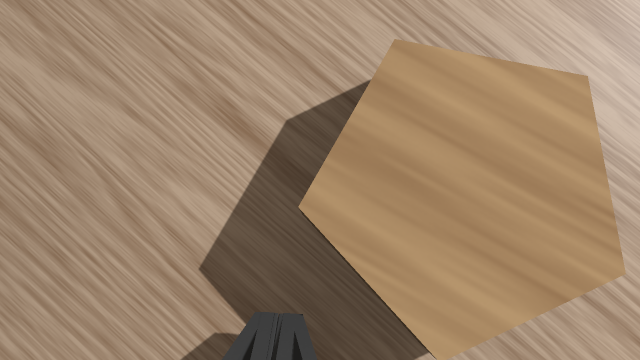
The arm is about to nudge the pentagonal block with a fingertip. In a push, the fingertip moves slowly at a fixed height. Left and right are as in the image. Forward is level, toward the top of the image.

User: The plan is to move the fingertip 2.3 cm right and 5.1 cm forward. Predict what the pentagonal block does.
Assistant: It slides, and turns clockwise by about 40° (seen from above).

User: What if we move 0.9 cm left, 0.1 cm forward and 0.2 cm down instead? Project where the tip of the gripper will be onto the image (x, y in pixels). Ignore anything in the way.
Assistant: (244, 331)
